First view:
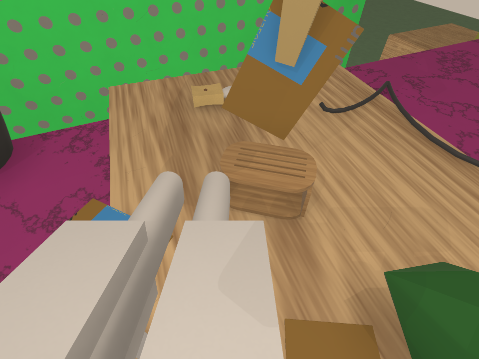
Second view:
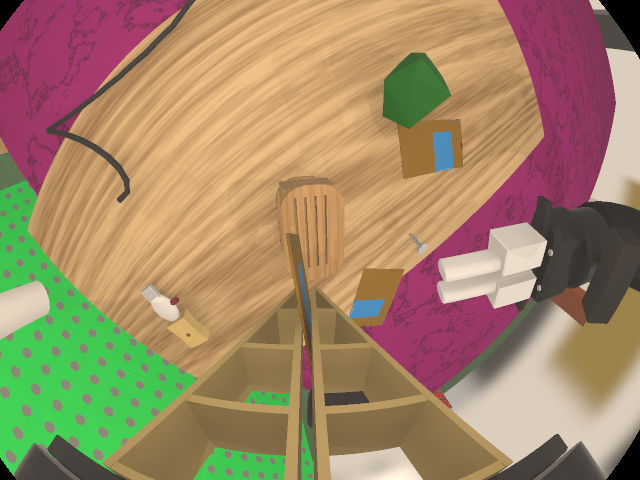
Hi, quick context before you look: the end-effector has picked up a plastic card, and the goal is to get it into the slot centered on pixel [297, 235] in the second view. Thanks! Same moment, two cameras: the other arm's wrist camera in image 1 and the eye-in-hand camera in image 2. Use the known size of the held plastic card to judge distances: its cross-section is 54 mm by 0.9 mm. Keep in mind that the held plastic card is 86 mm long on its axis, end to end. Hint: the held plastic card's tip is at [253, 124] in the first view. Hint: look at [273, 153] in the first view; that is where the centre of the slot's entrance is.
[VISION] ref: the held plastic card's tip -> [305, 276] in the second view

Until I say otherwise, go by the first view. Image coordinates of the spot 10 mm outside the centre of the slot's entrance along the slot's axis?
[274, 144]
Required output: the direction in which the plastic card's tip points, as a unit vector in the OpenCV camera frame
[-0.44, 0.66, 0.61]
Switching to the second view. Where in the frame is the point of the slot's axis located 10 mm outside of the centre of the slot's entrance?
[300, 241]
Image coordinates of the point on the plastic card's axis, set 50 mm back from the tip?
[304, 295]
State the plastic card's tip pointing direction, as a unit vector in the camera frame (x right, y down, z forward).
[-0.02, -0.03, 1.00]
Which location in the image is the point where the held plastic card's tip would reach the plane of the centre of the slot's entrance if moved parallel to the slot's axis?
[298, 257]
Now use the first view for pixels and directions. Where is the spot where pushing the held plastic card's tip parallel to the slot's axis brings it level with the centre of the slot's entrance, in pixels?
[252, 149]
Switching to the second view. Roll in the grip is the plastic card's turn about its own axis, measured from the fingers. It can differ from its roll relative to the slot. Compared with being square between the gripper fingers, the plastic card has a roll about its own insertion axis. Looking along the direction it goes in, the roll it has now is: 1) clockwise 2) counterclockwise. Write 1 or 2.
2
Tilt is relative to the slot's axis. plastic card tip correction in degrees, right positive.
-3
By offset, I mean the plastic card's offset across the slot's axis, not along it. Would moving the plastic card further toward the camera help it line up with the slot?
Yes
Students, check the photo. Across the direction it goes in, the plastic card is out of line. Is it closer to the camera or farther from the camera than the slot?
Farther
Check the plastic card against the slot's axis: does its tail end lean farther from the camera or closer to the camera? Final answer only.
closer
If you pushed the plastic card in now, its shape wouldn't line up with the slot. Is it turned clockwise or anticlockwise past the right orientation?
It's turned anticlockwise past it.
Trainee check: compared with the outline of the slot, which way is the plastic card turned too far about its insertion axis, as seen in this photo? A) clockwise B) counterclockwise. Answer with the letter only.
B
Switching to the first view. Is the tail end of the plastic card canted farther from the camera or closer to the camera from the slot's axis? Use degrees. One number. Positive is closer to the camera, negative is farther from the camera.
-7
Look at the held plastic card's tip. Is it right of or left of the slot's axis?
left
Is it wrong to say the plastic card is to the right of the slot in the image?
Yes
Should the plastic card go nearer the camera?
Yes
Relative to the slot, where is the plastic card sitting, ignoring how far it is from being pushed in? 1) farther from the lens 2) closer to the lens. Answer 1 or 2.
1
